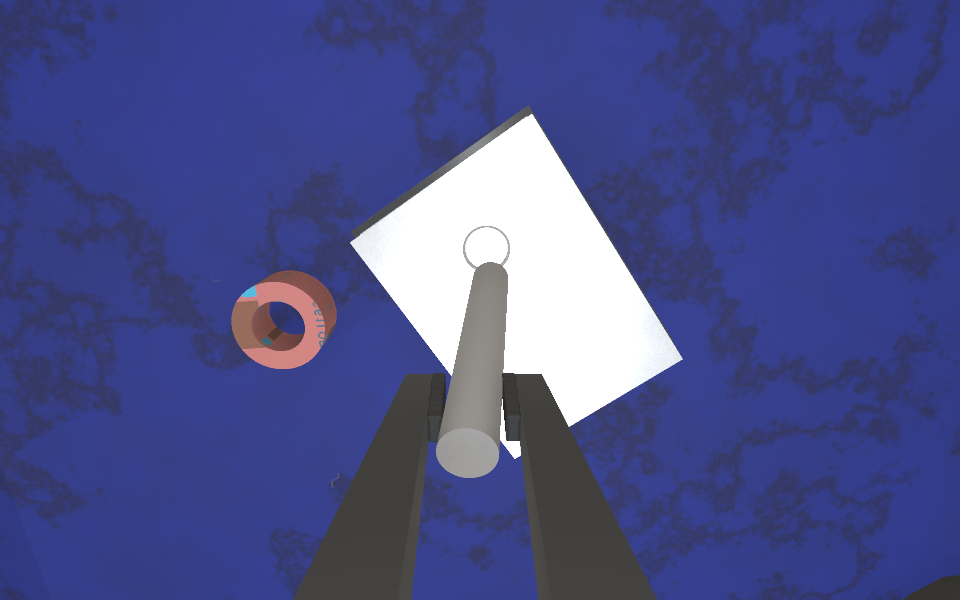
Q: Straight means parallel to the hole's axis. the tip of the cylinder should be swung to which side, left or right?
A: left
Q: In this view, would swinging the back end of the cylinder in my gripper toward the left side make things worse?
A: Yes
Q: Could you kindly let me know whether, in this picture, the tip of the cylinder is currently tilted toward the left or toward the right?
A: The tip is tilted toward the right.
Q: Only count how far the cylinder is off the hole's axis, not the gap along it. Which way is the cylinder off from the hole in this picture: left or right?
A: right
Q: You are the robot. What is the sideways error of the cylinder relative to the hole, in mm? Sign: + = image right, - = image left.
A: +0.9 mm
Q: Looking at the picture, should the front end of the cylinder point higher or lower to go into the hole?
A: lower
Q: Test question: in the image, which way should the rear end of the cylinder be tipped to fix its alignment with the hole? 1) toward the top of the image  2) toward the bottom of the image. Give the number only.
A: 1
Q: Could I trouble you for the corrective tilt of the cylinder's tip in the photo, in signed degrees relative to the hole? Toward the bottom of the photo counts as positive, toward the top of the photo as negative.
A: +8°
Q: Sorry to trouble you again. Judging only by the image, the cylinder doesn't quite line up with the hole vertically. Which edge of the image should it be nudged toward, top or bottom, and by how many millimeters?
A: Top, 5.7 mm
